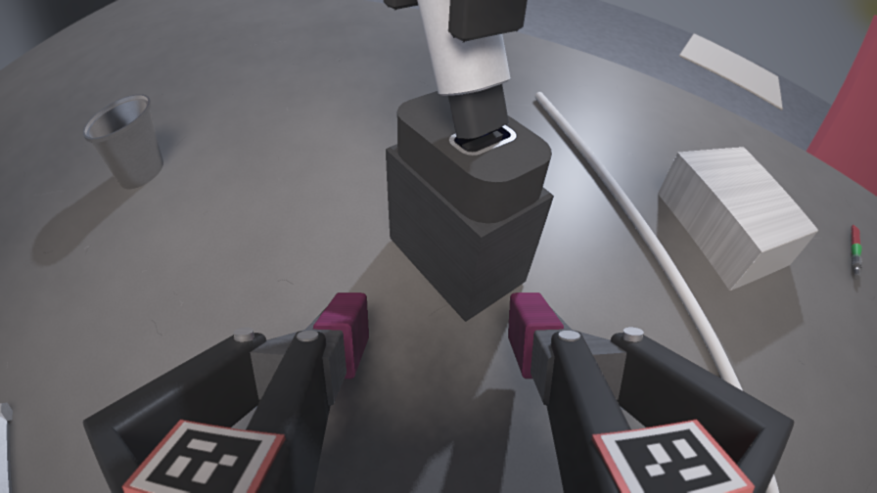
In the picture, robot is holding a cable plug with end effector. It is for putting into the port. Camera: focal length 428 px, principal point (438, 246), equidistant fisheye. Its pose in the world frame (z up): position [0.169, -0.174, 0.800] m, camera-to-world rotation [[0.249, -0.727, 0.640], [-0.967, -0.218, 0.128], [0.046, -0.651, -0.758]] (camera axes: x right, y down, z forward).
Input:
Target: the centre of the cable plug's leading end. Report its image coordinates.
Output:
(483, 130)

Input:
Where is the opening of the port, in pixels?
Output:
(483, 137)

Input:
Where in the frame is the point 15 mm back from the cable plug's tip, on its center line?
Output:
(472, 73)

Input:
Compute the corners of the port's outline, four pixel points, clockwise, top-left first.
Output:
(449, 139), (494, 121), (515, 135), (470, 154)

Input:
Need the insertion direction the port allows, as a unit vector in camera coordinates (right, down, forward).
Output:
[-0.05, 0.65, 0.76]

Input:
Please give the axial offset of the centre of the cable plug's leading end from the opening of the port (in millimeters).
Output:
2

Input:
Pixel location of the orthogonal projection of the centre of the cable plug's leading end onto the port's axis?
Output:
(484, 130)

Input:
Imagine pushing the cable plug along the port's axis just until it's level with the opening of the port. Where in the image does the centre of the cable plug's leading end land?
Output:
(482, 136)

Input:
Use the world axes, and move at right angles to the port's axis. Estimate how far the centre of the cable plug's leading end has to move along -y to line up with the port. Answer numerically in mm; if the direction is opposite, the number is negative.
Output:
0

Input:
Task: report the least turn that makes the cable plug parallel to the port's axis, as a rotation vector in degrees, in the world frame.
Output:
[20, -17, 0]

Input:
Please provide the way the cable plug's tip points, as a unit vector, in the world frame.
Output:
[-0.29, -0.33, -0.90]

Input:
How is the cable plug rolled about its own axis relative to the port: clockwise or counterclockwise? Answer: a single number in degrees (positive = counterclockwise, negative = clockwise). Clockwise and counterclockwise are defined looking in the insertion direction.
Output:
8.8

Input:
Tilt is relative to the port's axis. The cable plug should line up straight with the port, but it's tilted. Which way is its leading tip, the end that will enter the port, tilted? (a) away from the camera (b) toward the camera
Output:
b

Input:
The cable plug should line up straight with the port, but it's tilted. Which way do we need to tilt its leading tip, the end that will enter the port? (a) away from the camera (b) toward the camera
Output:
a
